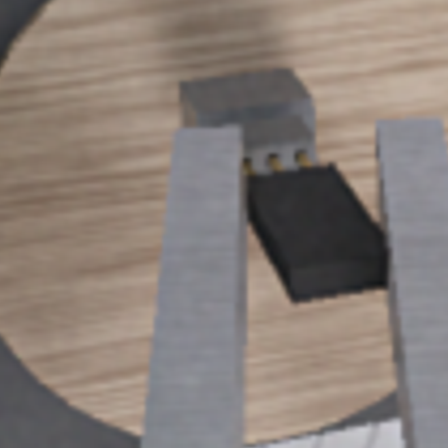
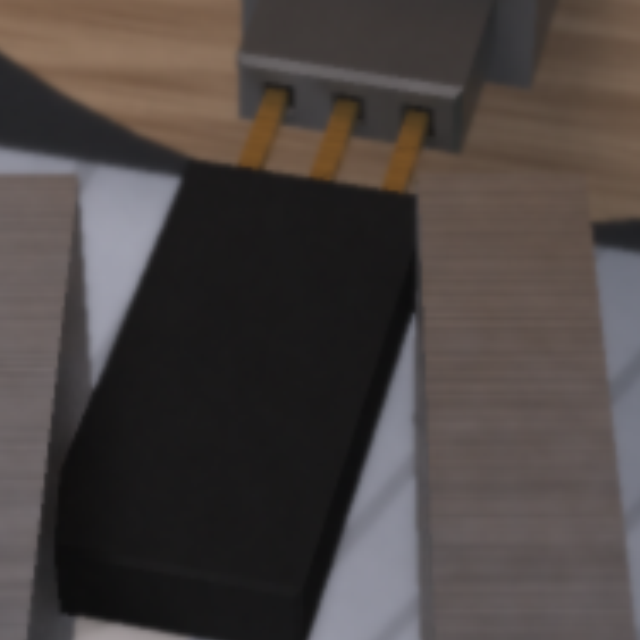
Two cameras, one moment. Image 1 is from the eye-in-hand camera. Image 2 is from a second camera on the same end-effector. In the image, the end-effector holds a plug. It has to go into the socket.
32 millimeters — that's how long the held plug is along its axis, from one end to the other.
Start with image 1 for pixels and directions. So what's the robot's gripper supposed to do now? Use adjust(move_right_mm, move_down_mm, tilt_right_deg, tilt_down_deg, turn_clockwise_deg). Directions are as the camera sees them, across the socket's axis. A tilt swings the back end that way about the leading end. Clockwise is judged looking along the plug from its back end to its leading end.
adjust(0.0, -0.1, 0, 0, 0)

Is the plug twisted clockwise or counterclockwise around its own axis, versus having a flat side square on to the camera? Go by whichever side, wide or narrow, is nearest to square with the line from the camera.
Clockwise
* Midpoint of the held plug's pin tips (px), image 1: (273, 162)
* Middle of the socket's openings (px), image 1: (273, 160)
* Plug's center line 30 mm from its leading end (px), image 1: (339, 268)
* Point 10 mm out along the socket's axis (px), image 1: (293, 192)
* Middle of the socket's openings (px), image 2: (347, 108)
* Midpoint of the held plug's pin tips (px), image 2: (347, 109)
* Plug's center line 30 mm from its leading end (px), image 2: (181, 563)
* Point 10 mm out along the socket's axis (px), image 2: (297, 245)
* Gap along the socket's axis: 0.2 mm
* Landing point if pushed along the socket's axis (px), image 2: (348, 107)
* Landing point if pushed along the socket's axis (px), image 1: (272, 161)
